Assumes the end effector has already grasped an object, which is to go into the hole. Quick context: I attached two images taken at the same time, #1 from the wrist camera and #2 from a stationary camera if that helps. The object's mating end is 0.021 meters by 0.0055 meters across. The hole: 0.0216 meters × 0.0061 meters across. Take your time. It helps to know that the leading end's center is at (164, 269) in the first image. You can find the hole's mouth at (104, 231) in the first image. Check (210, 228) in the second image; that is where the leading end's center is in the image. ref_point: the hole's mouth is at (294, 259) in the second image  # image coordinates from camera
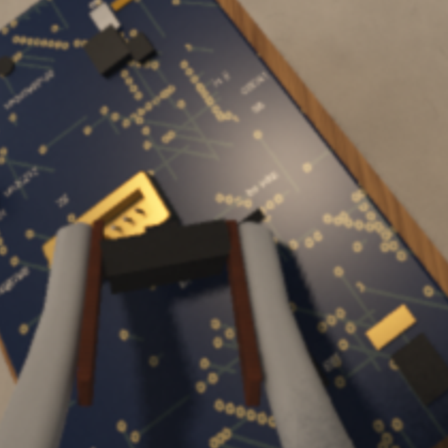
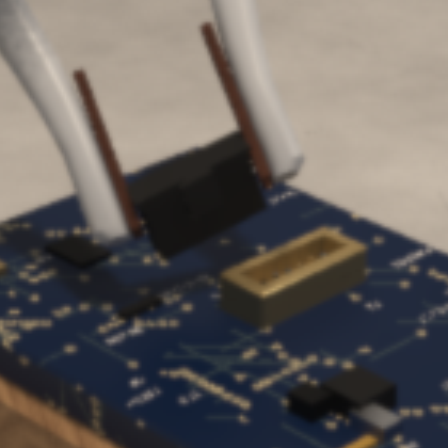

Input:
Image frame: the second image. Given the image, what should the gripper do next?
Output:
Tilt the object's back end 15 degrees right and 16 degrees to the far side, pivoting on its leading end. Turn it 21 degrees counterclockwise, as seen from its back end. Shift the object 15.0 mm right and 4.4 mm to the near side. Then push it straight in.

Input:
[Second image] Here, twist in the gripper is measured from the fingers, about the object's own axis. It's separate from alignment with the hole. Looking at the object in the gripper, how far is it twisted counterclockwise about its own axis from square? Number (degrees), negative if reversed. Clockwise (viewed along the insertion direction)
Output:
10
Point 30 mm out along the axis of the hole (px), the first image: (40, 218)
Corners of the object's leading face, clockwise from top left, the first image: (107, 264), (214, 244), (221, 274), (111, 295)
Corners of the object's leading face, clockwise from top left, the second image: (152, 246), (255, 193), (267, 209), (163, 263)
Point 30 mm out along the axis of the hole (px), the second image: (296, 104)
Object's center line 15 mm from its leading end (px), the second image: (187, 166)
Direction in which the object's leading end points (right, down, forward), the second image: [0.22, 0.77, 0.60]
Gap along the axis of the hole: 3.9 mm
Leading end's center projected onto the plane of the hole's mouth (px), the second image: (210, 247)
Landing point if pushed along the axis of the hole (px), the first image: (170, 269)

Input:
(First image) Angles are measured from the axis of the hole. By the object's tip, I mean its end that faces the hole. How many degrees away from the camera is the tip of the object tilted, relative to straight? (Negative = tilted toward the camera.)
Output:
16°

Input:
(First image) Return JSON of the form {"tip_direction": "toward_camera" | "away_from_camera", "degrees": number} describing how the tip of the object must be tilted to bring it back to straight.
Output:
{"tip_direction": "toward_camera", "degrees": 16}

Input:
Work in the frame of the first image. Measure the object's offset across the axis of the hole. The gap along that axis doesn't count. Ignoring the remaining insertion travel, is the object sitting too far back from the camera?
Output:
No.
